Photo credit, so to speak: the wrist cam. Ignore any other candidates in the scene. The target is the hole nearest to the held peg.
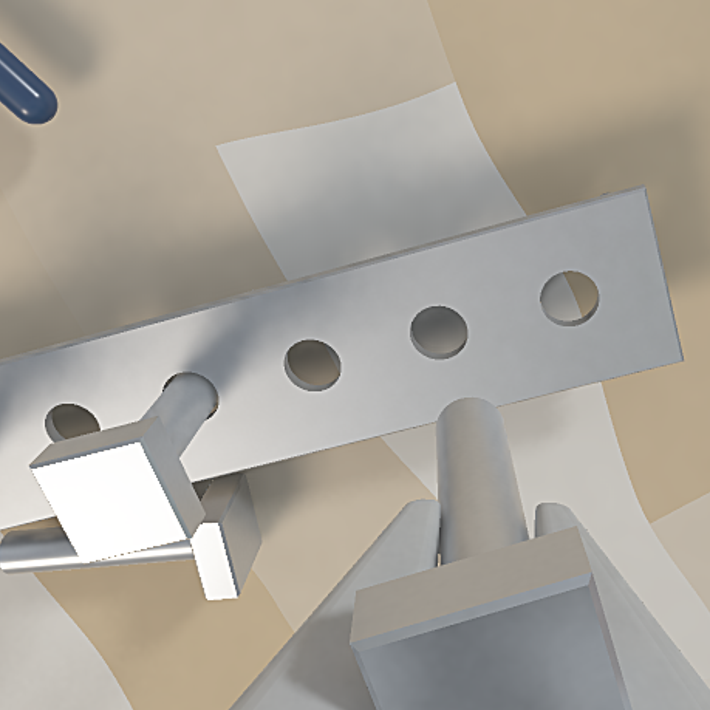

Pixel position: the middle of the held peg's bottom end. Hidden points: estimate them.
(469, 425)
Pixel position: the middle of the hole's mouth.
(438, 333)
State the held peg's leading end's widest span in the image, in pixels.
50 px
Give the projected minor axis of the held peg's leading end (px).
46 px
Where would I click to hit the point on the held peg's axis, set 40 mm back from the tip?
(497, 647)
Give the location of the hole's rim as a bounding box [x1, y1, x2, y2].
[409, 306, 467, 359]
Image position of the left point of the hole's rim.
(409, 329)
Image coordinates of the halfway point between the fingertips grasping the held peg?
(487, 516)
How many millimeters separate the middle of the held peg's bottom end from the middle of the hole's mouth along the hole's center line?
38.1 mm
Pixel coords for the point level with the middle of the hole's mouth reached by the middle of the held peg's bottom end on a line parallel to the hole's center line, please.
(478, 310)
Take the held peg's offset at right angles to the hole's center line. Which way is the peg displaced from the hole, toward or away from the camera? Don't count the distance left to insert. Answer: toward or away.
toward
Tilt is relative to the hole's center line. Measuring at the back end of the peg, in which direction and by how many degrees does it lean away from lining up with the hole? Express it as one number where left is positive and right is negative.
-4°
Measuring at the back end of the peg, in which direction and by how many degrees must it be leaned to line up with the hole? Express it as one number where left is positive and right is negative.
+4°
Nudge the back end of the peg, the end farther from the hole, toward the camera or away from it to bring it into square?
Away from it
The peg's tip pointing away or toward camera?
away
